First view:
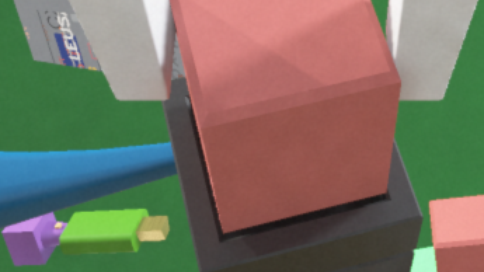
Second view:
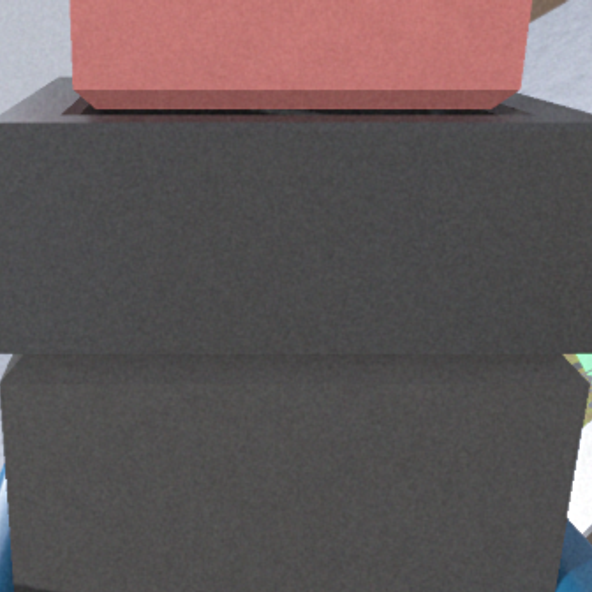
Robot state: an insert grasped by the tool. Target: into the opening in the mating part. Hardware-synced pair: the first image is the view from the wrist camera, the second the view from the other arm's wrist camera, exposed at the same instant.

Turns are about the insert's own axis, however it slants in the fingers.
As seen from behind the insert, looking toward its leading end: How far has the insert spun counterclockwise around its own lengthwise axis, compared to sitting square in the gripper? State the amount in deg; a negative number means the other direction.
15
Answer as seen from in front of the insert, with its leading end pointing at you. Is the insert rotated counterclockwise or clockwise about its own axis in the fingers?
Clockwise
